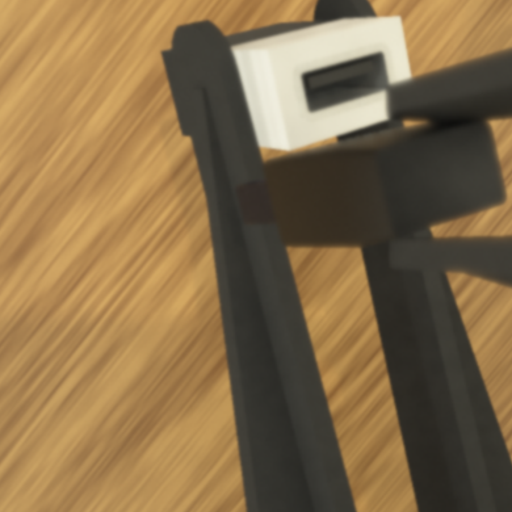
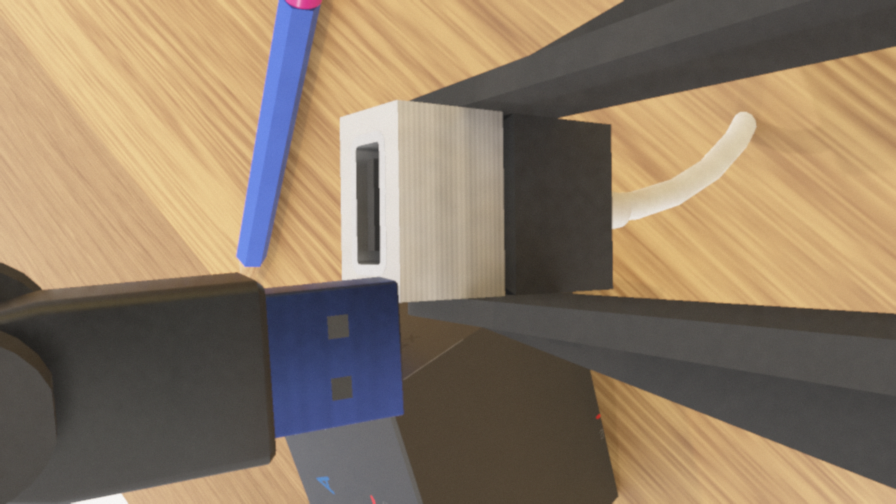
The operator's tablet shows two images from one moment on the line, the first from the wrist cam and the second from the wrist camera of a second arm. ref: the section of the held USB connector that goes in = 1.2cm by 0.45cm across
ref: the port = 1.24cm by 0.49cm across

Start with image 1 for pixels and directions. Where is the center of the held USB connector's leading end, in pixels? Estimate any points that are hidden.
[286, 193]
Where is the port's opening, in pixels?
[346, 81]
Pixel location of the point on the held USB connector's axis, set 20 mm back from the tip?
[369, 184]
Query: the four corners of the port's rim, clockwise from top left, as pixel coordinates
[299, 73], [383, 50], [390, 89], [308, 113]
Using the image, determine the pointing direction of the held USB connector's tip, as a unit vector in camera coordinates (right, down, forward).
[-0.54, 0.00, 0.84]
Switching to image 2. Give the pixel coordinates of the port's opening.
[368, 204]
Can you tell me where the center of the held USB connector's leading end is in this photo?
[393, 344]
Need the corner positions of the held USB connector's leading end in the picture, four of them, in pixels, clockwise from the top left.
[380, 275], [399, 280], [406, 415], [387, 403]
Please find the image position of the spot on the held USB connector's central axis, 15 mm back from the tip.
[222, 368]
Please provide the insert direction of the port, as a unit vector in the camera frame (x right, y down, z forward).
[0.82, -0.01, 0.58]
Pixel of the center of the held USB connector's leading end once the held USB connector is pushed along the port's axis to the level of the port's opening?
[422, 341]
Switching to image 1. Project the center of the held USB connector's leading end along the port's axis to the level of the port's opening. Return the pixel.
[272, 190]
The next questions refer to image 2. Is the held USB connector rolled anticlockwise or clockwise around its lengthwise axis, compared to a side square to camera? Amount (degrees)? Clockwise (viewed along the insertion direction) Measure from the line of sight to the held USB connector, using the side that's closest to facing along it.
12.5 degrees clockwise
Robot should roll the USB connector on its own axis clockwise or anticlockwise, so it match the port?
anticlockwise
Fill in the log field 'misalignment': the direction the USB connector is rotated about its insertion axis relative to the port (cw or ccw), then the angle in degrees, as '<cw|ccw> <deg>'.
cw 3.2
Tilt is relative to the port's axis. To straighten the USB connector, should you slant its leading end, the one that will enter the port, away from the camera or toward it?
away
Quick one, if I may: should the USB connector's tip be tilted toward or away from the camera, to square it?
Away
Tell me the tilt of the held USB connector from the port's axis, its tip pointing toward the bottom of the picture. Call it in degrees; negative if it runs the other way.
-3.5
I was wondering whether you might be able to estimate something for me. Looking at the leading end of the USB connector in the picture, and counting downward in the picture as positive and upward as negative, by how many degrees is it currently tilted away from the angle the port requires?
-3.5°
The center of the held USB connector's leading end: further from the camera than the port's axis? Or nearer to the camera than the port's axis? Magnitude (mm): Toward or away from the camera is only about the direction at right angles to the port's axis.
9 mm nearer
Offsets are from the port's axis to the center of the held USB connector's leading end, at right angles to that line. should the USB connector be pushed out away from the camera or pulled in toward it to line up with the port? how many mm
pushed out away from the camera, 9 mm
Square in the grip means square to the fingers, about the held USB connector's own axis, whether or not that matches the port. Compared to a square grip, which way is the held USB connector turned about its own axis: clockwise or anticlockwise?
Anticlockwise
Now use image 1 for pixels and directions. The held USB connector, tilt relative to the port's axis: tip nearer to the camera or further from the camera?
Further
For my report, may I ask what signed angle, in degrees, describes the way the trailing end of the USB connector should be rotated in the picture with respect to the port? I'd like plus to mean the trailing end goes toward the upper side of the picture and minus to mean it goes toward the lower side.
-7.8°
